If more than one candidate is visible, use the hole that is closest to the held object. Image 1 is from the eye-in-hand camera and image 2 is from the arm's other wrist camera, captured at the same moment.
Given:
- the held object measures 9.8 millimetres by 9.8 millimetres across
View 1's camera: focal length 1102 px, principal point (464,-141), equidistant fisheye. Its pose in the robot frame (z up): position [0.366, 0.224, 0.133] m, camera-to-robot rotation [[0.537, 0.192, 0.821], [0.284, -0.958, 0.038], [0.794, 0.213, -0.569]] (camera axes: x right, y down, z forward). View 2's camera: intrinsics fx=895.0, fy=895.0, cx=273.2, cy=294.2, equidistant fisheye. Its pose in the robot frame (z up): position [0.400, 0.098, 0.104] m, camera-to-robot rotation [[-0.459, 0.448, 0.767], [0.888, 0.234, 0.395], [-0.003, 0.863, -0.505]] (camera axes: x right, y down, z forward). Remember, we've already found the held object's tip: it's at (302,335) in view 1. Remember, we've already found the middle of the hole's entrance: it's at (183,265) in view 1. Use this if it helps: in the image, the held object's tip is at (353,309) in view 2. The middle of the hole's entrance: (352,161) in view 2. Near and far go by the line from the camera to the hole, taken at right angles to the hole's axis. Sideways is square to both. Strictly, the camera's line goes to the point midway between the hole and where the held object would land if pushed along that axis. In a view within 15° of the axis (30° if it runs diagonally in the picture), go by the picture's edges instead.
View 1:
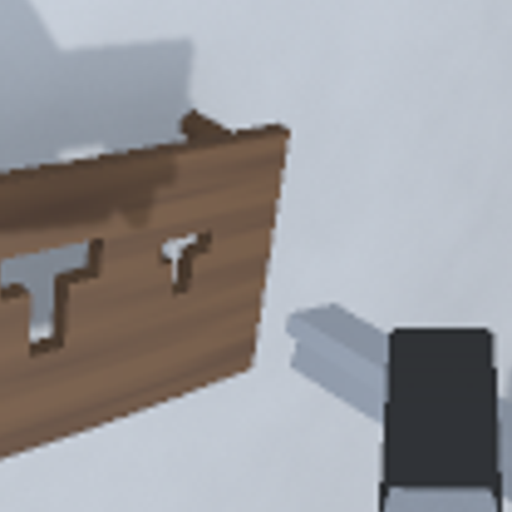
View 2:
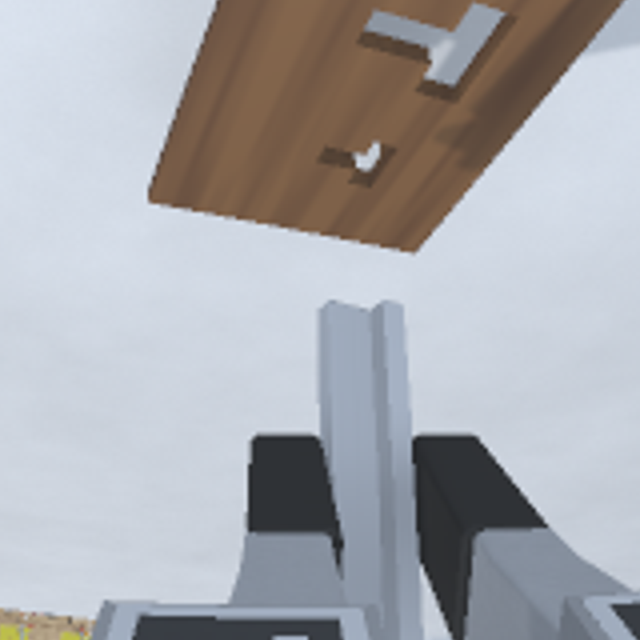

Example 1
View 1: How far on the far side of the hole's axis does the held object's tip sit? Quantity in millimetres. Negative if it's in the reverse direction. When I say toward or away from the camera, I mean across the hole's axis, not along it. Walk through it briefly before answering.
View 1: tip at (302,335), hole at (183,265)
View 2: tip at (353,309), hole at (352,161)
Let g be the gap along the axis, d the offset away from view 1's camera, and s the offset downward in view 1
s ≈ -1.2 mm
In view 1 it looks 20.0 mm out along the axis: 0.77 g + 0.63 d = 20.0
In view 2 it looks -1.0 mm across the axis (right is positive): -0.89 d - 0.46 s = -1.0
Solving: g = 24.5 mm, d = 1.7 mm
Final answer: 1.7

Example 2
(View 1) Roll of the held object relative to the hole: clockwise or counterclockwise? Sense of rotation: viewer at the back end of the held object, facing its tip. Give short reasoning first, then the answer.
Across its tip, its midline runs from (296,360) to (309,309)
Matched to the hole, that would run from (298,359) to (306,310)
So it's rolled about 8° clockwise
Final answer: clockwise

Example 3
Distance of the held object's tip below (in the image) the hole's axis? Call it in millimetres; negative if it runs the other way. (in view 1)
-1.2

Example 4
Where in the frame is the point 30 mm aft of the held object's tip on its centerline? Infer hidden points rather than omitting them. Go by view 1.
(465,432)

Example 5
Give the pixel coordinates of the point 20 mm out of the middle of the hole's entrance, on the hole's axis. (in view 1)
(271,324)

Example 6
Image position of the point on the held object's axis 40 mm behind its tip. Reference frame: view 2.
(364,601)

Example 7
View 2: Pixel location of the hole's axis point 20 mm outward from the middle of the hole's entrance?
(359,274)

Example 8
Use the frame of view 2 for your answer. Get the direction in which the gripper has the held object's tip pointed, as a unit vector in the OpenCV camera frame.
[0.00, -0.86, 0.51]

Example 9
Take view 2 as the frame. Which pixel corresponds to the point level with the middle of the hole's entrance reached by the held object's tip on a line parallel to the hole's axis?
(346,169)

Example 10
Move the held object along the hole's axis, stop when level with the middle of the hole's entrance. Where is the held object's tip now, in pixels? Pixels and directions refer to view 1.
(194,263)
